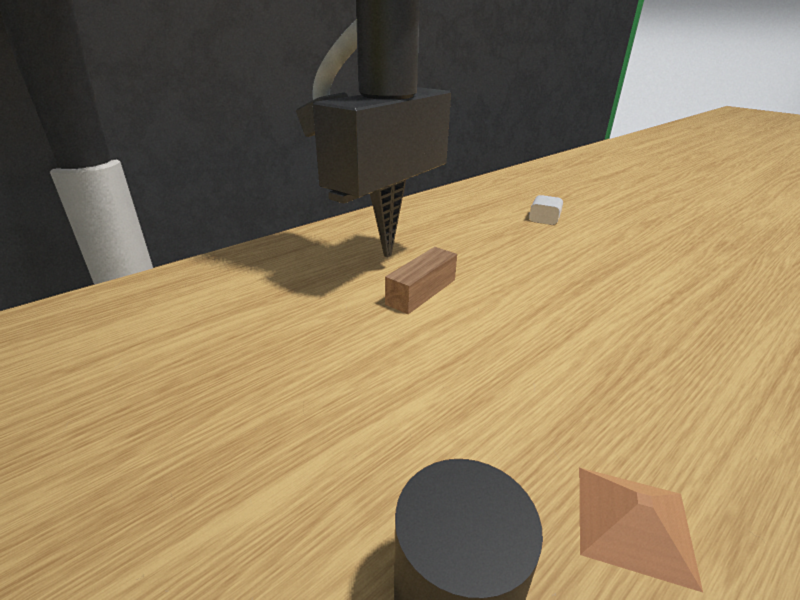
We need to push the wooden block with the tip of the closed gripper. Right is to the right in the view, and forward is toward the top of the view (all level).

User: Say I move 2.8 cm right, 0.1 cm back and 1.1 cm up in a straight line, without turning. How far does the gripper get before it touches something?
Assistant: All the way
